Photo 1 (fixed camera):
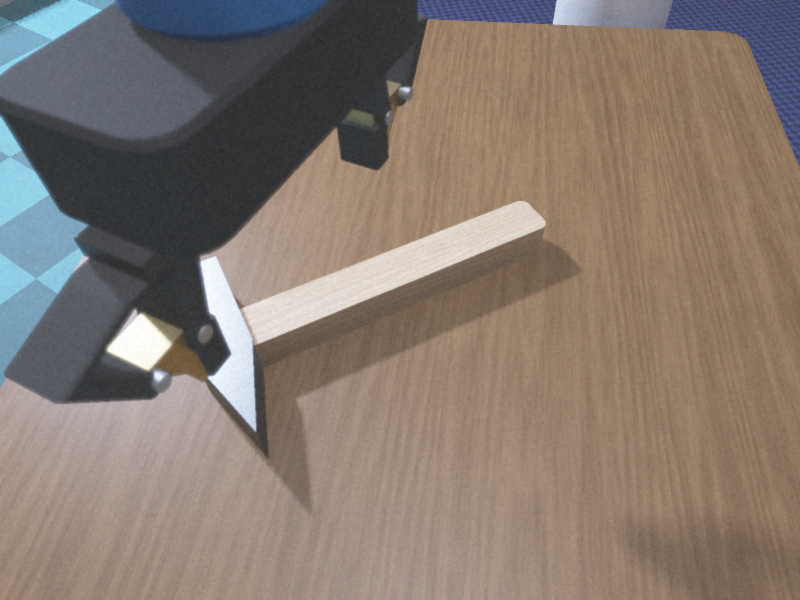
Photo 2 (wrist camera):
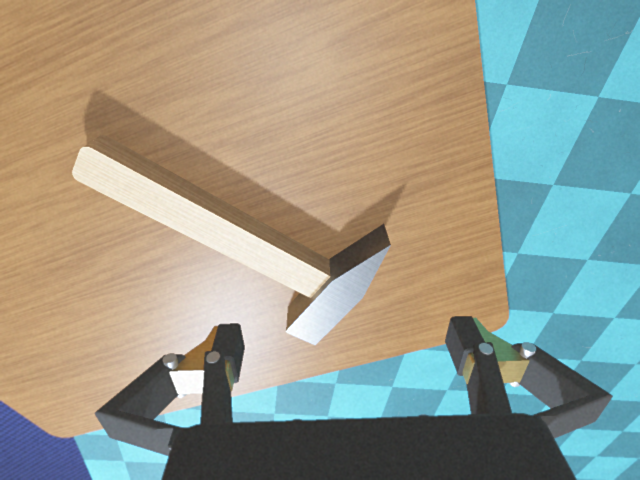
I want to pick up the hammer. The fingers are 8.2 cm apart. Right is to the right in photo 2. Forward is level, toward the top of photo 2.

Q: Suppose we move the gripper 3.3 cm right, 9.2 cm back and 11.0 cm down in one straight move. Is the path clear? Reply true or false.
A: false

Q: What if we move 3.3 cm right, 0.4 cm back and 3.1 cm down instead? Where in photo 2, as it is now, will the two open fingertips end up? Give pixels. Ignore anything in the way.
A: [322, 290] and [492, 285]

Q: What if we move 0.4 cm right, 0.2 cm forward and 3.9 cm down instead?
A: [263, 271] and [431, 266]

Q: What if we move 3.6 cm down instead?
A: [254, 278] and [424, 273]

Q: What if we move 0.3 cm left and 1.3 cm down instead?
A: [239, 312] and [429, 306]
